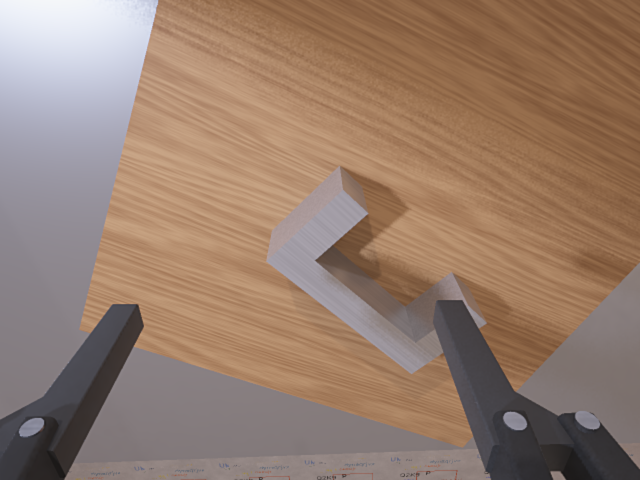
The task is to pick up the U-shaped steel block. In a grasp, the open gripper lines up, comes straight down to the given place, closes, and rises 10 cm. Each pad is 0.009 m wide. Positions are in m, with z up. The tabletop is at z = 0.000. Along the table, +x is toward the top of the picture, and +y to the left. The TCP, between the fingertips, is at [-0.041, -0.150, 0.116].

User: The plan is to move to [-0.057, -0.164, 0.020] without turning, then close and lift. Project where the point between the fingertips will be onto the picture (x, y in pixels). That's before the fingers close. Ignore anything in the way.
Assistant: [327, 218]

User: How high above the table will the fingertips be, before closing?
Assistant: 0.020 m

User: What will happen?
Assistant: It swings in the fingers, since they grip too far from its center of mass.

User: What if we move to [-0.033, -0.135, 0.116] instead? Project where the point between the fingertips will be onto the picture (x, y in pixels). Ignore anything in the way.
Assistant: [239, 292]

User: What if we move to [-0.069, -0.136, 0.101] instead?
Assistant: [256, 348]
